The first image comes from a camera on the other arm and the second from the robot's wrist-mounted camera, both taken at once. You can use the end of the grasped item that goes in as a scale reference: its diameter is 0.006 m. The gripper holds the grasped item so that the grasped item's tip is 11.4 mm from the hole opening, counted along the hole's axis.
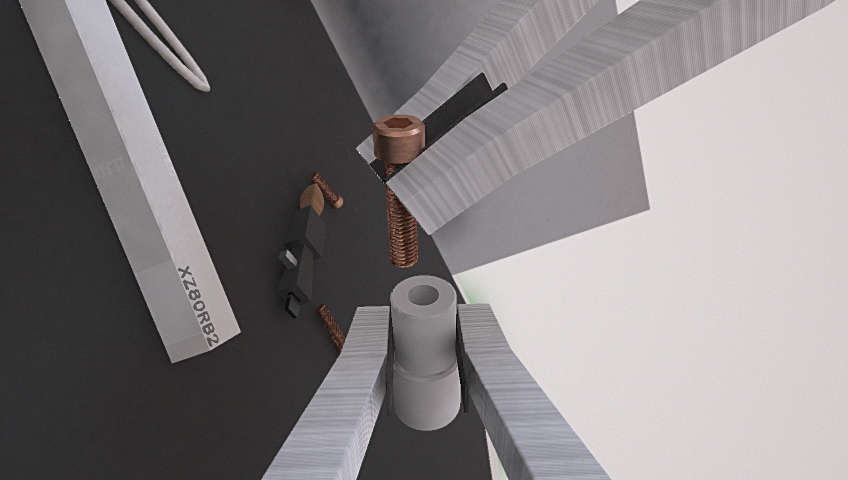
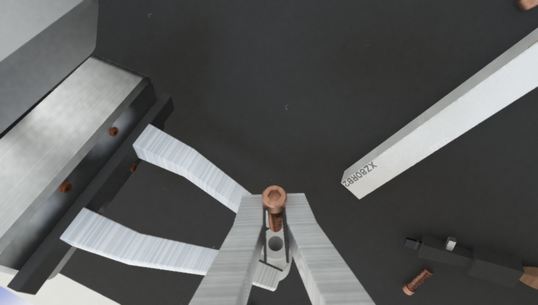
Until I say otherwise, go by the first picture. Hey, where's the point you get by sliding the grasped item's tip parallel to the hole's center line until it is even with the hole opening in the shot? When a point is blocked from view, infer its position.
(406, 300)
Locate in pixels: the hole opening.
(423, 294)
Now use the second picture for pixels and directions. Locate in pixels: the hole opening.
(275, 243)
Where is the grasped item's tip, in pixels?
(275, 226)
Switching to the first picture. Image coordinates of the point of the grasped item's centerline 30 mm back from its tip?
(398, 126)
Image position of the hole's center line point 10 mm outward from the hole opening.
(422, 259)
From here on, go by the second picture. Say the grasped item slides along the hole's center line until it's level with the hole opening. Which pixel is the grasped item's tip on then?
(275, 234)
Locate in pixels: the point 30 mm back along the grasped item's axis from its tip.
(274, 196)
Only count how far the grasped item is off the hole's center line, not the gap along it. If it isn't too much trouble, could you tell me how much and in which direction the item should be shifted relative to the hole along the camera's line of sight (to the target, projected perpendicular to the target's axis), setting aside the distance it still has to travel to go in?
4.2 mm toward the camera
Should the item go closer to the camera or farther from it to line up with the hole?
Closer
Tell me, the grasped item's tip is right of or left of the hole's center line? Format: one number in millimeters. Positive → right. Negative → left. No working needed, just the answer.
-0.4
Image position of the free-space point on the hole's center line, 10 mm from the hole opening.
(276, 236)
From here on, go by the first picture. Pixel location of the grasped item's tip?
(404, 259)
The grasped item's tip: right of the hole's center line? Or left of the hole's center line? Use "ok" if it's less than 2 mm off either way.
Left
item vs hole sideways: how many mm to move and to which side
3.9 mm, right
